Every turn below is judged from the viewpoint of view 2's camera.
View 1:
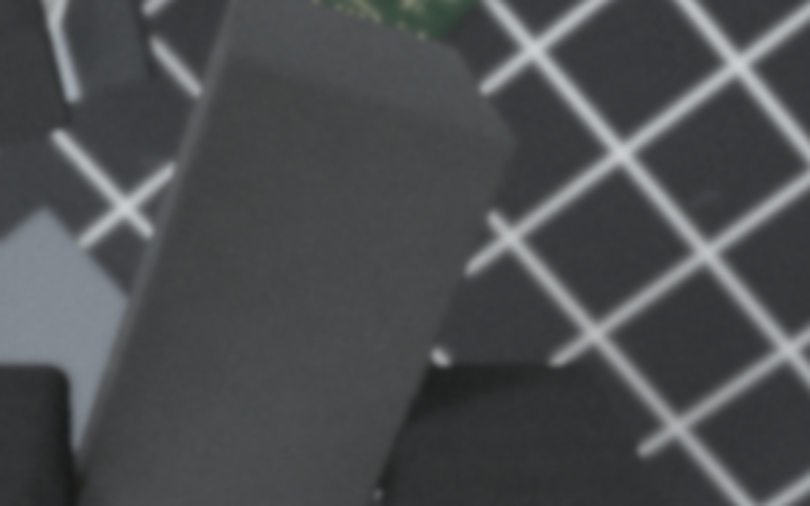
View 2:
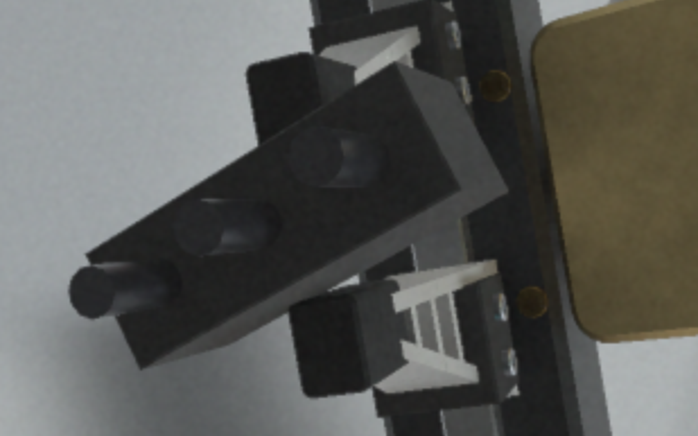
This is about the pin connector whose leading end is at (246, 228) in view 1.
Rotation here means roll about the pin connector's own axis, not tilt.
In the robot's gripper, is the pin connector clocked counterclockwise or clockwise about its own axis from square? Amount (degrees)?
counterclockwise, 19 degrees

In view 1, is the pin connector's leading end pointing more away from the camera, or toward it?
away

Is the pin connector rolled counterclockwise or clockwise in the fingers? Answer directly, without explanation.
counterclockwise
